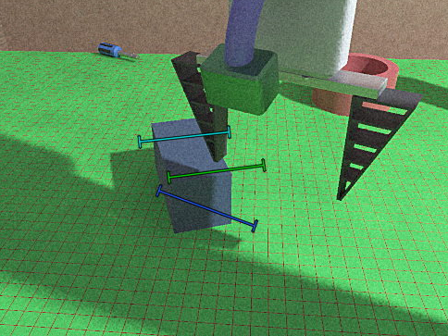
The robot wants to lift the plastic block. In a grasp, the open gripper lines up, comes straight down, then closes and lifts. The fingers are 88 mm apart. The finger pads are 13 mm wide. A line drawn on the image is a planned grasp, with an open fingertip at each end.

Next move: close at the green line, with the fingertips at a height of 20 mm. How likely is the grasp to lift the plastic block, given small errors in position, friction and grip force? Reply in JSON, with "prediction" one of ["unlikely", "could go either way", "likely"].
{"prediction": "unlikely"}
